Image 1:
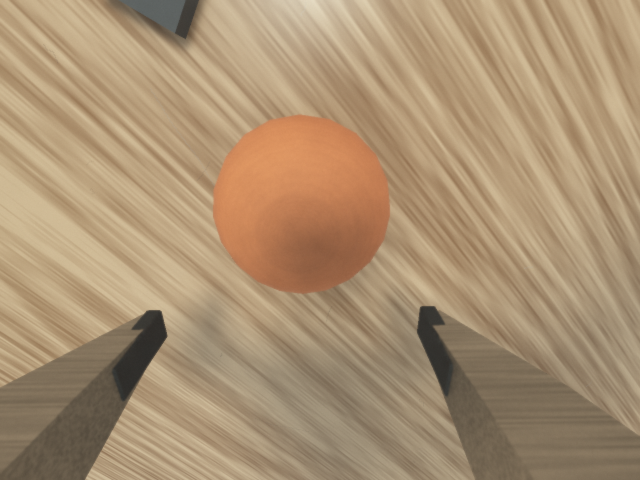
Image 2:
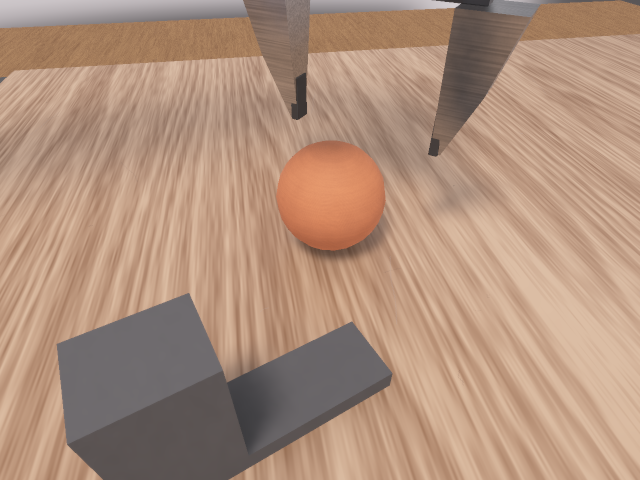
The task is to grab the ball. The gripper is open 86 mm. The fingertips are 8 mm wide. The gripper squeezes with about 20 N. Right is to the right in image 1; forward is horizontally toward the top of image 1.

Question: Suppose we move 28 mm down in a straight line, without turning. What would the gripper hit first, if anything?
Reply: Nothing
